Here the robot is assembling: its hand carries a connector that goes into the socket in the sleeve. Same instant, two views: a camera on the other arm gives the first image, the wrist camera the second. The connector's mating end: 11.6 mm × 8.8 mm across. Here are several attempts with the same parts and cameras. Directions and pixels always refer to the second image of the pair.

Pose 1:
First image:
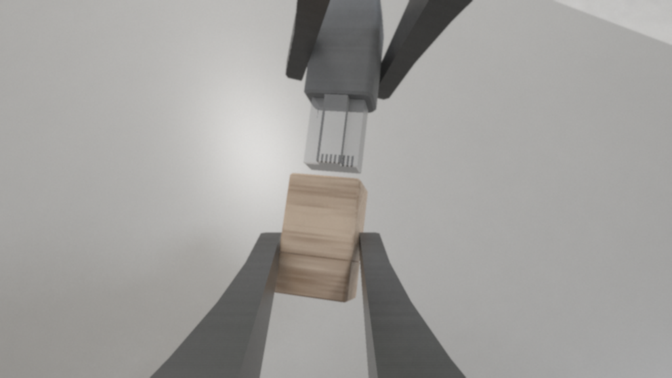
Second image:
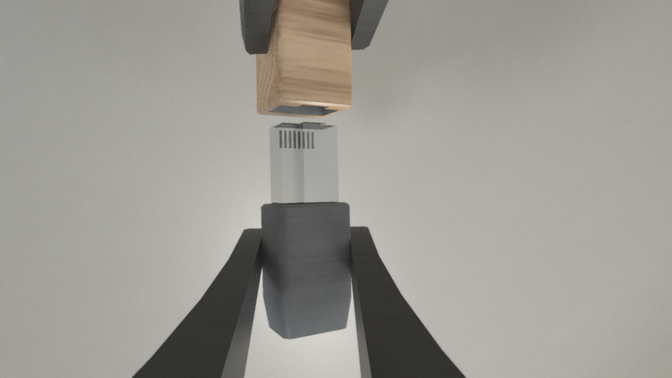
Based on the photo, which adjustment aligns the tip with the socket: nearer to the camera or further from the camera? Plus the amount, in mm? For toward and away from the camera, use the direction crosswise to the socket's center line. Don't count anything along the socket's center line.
0.1 mm nearer
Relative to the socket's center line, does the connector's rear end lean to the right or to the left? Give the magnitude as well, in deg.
0°
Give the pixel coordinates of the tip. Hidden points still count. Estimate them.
[303, 126]
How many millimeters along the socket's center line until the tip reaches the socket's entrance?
3.0 mm

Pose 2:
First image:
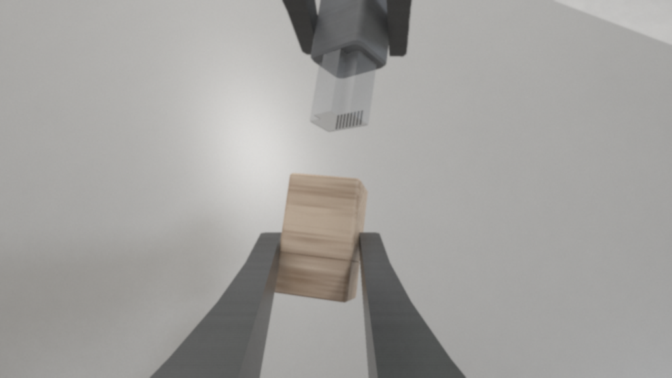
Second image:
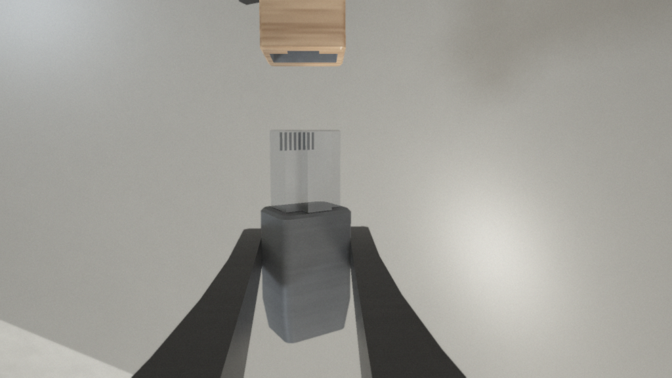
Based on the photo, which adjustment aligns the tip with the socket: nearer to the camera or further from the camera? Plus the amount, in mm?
0.0 mm
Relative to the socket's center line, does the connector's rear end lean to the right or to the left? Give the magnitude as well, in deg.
0°
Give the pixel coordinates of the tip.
[305, 129]
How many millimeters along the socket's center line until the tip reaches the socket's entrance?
13.2 mm

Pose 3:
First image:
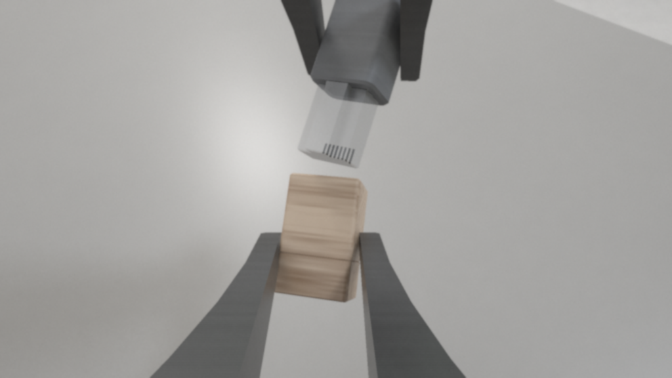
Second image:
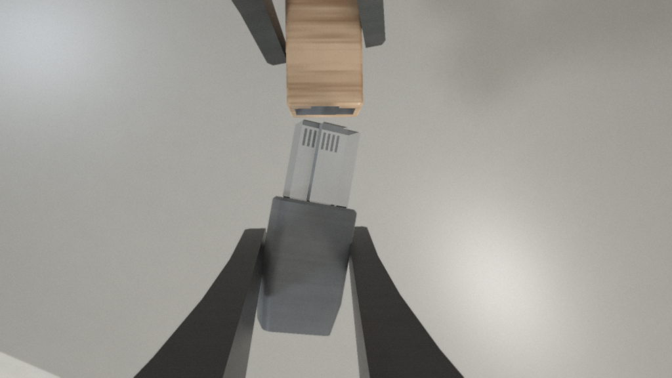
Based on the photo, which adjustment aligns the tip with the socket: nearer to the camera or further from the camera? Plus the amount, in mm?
4.2 mm further
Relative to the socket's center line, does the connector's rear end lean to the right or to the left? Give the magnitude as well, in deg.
11° left
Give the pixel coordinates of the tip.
[327, 127]
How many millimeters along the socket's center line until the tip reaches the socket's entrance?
3.9 mm

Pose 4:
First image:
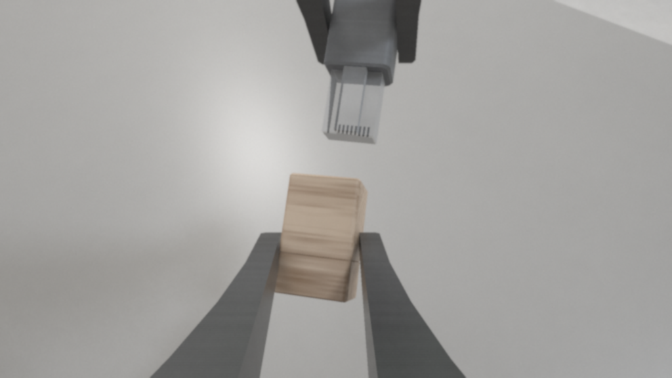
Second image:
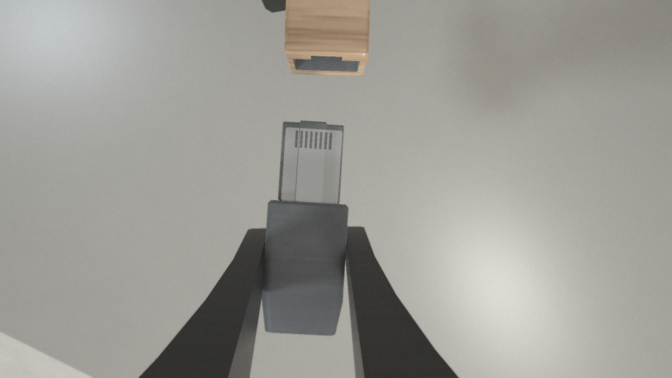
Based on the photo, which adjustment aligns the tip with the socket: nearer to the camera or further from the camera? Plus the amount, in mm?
3.6 mm nearer
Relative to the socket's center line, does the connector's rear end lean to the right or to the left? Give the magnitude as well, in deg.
2° left
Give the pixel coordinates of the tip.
[313, 126]
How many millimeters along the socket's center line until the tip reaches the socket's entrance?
11.0 mm
